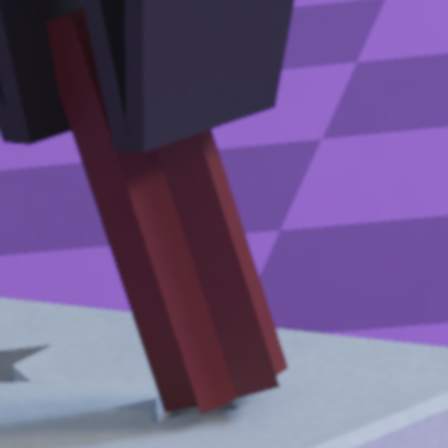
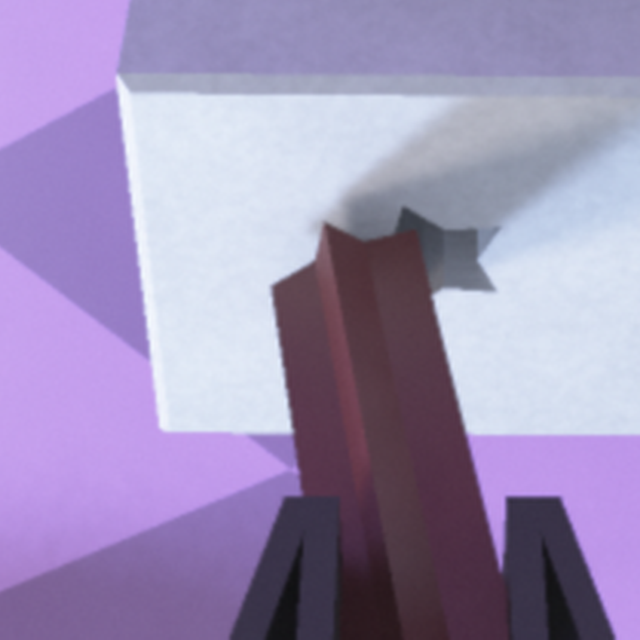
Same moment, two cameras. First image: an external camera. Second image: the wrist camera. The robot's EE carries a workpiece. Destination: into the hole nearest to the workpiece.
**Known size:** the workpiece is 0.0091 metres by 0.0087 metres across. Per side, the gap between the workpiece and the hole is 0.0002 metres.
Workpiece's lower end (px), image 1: [230, 393]
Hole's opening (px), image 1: [185, 401]
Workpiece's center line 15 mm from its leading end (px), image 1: [163, 187]
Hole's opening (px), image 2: [429, 259]
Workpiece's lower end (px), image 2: [351, 273]
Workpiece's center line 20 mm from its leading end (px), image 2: [413, 578]
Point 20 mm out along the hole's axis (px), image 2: [430, 586]
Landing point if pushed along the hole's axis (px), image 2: [352, 257]
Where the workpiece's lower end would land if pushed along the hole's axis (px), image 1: [232, 408]
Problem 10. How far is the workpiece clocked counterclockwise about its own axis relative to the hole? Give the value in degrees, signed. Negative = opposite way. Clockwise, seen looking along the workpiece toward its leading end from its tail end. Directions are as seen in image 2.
1
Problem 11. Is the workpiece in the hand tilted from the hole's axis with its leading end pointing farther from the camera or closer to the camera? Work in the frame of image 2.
Farther
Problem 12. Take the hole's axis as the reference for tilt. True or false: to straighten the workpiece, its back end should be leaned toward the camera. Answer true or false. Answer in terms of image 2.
false
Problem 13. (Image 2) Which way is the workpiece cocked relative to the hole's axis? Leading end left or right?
Left
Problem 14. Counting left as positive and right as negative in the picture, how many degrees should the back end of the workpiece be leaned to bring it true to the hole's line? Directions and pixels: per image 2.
11°
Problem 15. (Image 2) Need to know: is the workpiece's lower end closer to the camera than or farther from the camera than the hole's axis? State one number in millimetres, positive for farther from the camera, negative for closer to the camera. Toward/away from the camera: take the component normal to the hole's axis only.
0
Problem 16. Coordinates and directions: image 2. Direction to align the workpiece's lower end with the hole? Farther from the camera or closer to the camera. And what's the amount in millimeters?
0 mm
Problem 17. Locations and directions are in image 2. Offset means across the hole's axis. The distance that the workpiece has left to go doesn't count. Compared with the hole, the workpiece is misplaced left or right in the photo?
Left
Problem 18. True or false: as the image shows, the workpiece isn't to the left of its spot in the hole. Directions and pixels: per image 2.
False
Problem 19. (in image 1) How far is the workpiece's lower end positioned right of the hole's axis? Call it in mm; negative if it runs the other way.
3
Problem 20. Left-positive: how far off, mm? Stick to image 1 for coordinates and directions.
-3 mm
